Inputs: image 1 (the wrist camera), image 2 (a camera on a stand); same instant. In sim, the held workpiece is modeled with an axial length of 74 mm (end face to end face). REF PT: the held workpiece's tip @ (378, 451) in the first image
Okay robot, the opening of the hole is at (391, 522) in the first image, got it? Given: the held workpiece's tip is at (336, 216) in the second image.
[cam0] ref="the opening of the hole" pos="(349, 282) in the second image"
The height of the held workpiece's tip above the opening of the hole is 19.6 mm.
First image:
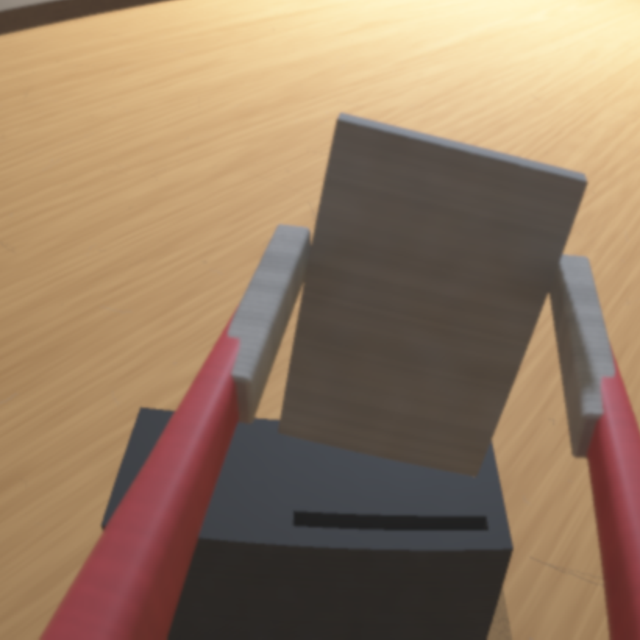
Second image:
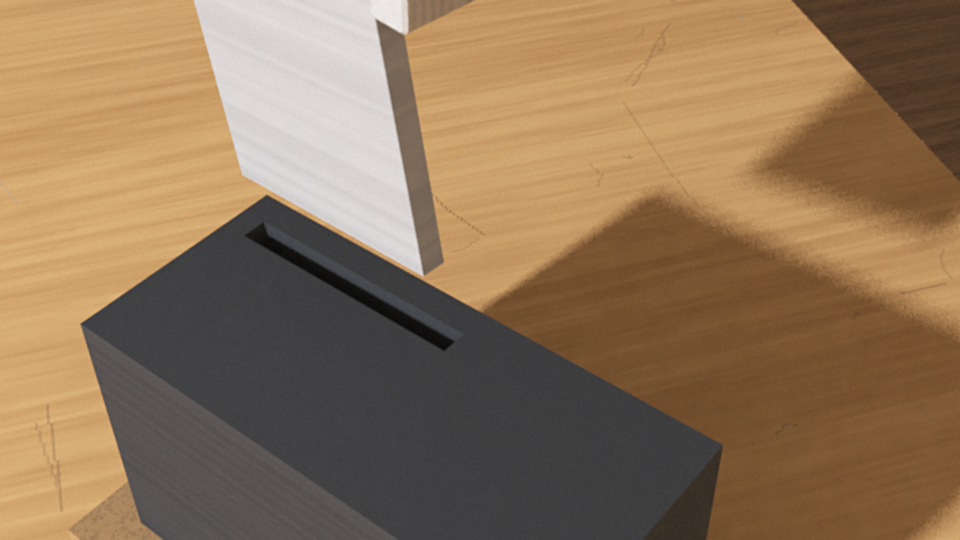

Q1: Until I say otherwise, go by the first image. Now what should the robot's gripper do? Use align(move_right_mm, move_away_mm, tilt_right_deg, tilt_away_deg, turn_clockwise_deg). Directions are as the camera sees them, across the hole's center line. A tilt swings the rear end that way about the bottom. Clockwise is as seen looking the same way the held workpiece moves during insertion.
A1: align(4.3, -4.3, -8, -1, -7)
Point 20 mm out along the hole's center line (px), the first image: (396, 465)
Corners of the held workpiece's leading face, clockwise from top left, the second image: (242, 175), (262, 164), (444, 263), (423, 277)
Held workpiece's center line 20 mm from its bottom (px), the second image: (311, 104)
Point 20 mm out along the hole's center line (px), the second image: (339, 189)
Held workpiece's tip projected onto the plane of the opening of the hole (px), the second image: (347, 308)
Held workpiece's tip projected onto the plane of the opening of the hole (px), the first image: (374, 507)
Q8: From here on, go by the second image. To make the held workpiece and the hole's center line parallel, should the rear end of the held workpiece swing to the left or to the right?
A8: Right
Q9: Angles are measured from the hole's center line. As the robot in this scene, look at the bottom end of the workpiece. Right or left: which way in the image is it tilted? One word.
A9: right
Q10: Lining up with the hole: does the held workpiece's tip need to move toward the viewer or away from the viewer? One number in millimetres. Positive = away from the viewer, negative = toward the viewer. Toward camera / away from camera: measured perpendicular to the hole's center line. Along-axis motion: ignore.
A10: 6.1
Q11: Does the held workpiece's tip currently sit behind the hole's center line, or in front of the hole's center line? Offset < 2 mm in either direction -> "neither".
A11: In front
